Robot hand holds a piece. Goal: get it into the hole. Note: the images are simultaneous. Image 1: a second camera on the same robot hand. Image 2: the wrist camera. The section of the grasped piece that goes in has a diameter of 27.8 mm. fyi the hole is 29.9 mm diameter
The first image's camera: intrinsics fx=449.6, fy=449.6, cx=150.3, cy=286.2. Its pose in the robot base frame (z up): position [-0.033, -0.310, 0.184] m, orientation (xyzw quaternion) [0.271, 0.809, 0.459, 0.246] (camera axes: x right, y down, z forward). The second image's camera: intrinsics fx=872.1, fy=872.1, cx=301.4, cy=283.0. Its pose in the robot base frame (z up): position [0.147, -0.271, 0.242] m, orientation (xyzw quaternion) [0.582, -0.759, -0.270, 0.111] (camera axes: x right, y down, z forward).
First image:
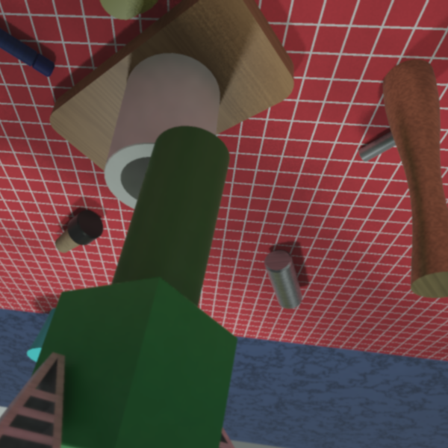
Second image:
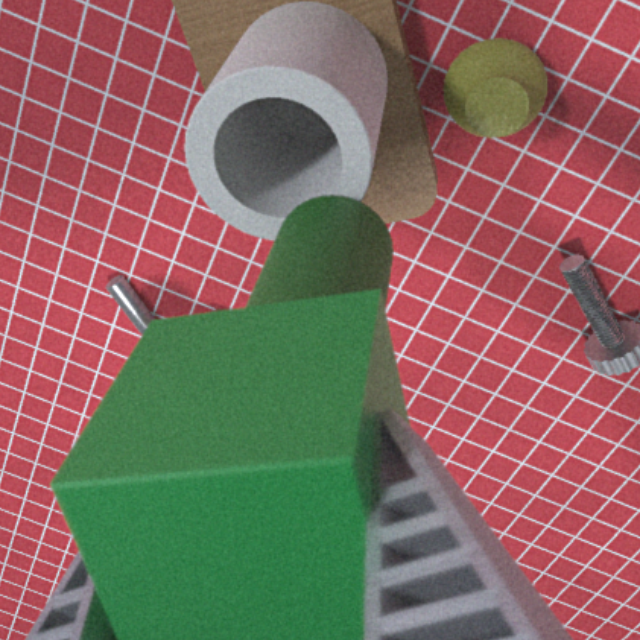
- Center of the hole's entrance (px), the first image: x=156, y=183
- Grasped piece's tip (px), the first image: x=192, y=150
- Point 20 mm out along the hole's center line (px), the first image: x=149, y=222
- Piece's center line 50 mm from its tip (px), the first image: x=161, y=270
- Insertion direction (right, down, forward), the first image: [0.15, -0.88, 0.46]
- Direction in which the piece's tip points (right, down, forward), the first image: [0.24, -0.88, 0.41]
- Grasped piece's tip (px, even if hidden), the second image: x=335, y=246
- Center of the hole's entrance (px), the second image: x=277, y=159
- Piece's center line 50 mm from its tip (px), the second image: x=304, y=356
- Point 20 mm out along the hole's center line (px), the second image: x=261, y=199
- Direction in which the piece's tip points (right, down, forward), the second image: [0.15, -0.45, 0.88]
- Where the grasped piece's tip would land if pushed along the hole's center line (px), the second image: x=336, y=243
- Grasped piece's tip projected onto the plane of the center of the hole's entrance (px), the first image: x=192, y=148
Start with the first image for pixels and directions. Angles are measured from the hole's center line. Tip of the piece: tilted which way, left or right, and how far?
5° to the right
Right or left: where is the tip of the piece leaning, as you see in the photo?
right
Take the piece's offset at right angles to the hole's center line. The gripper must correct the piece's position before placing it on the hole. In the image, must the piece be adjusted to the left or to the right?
To the left
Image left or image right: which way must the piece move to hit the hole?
Image left
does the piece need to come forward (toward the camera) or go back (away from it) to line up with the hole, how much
back, 22.4 mm
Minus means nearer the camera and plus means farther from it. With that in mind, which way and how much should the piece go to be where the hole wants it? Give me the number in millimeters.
+22.4 mm
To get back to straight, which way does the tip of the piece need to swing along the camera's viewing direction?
Away from the camera
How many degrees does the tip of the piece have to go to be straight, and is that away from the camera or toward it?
3°, away from the camera
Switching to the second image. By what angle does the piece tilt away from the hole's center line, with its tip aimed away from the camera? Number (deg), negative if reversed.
6
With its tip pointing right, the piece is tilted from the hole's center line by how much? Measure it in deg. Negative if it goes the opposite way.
2
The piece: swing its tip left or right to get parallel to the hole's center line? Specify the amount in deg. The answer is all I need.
Left, 2°
